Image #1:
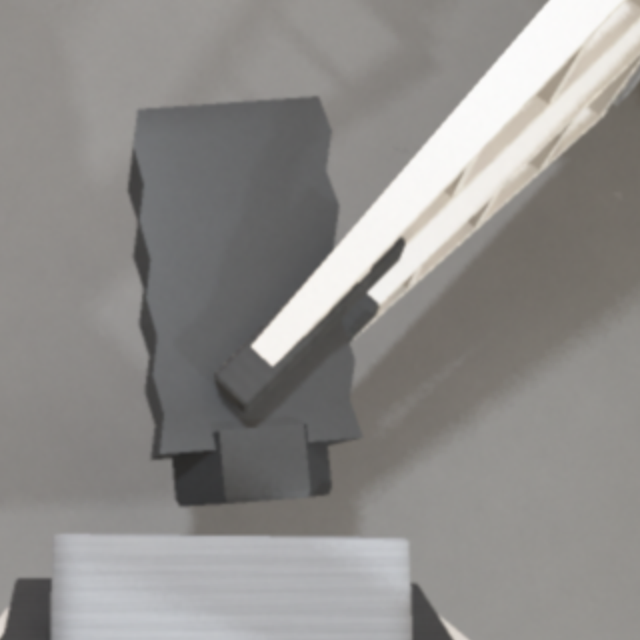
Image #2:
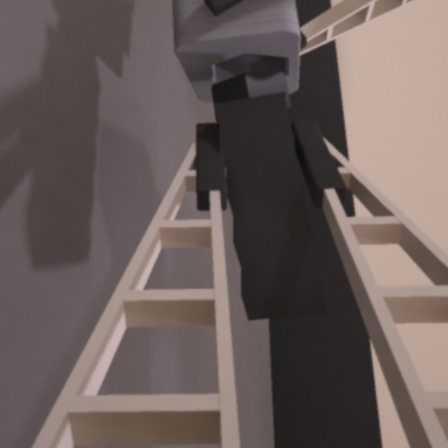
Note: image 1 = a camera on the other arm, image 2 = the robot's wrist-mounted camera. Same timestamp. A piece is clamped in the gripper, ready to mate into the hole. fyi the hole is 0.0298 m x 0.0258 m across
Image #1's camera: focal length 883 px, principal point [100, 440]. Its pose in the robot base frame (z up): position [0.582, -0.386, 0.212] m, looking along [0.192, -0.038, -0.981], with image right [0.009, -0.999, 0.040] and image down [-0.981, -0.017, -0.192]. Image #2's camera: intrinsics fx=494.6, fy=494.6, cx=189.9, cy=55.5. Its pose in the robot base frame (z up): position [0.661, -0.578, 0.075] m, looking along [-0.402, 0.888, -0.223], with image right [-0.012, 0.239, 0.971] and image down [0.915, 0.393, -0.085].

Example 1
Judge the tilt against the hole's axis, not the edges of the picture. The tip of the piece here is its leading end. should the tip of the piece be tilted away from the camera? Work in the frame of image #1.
no
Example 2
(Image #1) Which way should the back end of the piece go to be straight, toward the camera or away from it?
Away from the camera, by 4°.
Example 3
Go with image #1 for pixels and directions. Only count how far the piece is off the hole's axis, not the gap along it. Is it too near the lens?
No
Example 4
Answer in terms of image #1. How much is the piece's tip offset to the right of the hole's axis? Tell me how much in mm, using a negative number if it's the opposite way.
5
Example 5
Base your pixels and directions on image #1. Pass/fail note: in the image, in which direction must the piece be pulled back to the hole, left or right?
Left
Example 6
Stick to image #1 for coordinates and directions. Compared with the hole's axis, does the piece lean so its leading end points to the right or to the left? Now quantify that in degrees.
5° right
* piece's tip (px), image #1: [254, 501]
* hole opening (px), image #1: [224, 538]
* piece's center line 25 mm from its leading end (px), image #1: [241, 362]
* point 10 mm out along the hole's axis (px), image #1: [224, 481]
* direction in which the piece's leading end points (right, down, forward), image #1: [0.08, 0.99, -0.07]
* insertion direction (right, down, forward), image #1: [-0.01, 0.99, -0.13]
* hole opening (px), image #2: [249, 71]
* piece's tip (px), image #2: [249, 83]
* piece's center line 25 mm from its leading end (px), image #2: [261, 157]
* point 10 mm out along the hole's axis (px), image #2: [252, 97]
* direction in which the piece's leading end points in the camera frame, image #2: [-0.12, -0.93, 0.34]
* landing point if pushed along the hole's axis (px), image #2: [247, 65]
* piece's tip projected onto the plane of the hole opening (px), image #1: [255, 538]
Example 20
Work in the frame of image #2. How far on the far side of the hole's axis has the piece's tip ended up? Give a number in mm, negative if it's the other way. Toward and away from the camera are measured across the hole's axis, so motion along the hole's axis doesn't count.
-5
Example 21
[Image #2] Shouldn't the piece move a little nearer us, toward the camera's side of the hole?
No
